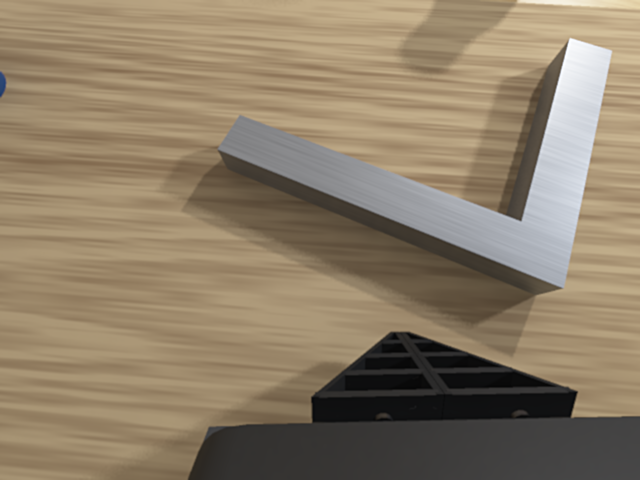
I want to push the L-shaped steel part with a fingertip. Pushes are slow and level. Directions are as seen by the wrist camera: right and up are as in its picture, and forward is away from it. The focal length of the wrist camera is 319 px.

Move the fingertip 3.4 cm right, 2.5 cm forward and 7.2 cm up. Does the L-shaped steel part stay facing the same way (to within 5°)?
Yes
